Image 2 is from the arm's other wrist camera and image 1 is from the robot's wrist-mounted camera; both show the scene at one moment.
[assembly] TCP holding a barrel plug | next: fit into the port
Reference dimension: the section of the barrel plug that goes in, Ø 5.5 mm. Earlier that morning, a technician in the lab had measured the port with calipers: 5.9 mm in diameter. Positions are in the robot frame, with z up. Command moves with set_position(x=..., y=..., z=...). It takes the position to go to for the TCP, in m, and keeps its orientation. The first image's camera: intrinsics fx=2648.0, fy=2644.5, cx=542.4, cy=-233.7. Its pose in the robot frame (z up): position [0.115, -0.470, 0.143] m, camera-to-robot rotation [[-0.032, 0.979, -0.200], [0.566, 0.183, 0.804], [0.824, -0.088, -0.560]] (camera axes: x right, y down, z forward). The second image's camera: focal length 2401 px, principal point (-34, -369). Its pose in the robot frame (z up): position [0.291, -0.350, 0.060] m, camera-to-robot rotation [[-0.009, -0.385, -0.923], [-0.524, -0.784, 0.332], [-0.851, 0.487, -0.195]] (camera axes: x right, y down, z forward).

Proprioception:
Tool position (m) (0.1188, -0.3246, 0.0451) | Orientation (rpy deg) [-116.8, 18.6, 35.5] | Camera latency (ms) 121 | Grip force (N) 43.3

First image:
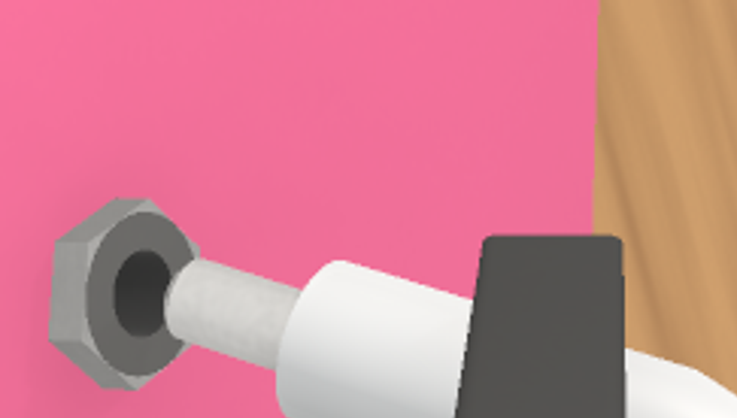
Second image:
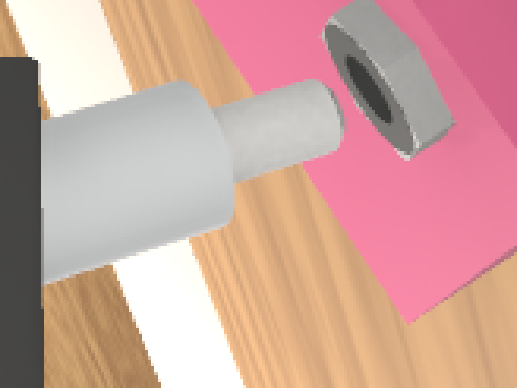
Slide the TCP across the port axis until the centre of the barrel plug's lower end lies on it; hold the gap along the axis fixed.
set_position(x=0.1188, y=-0.3246, z=0.0451)
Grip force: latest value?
43.3 N
